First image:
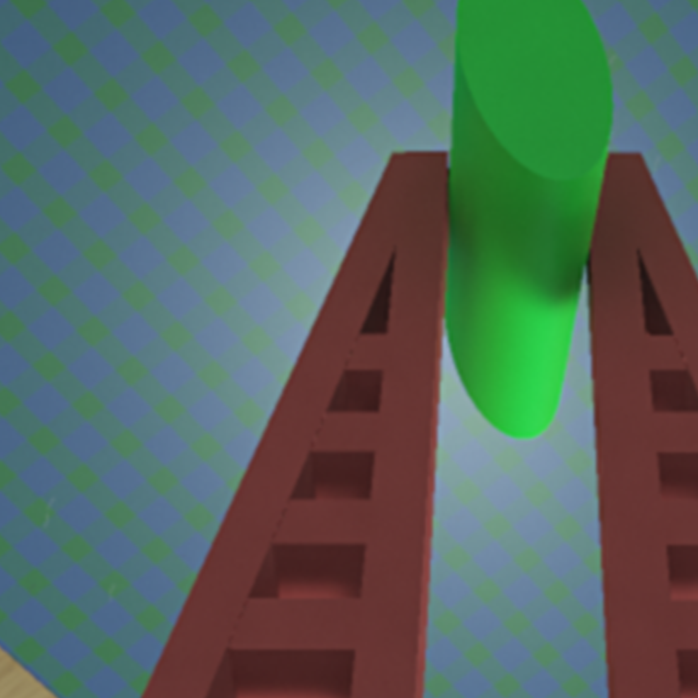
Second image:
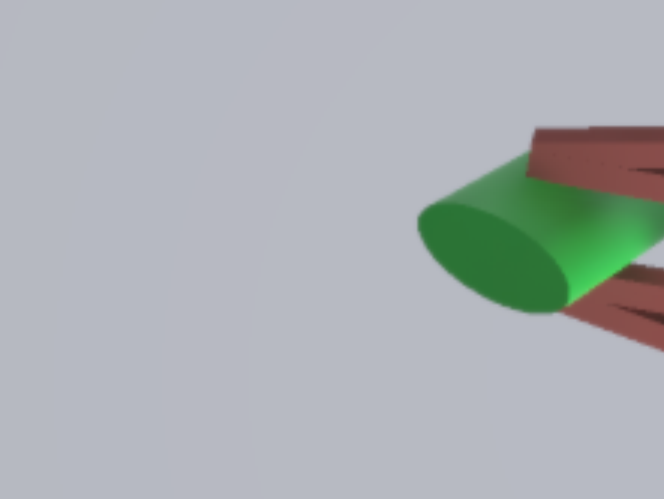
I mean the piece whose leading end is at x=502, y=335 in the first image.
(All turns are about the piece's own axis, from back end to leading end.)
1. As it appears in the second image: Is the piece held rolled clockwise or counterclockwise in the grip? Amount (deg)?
13° clockwise

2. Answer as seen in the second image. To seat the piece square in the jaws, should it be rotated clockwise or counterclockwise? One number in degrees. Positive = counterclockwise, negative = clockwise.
13
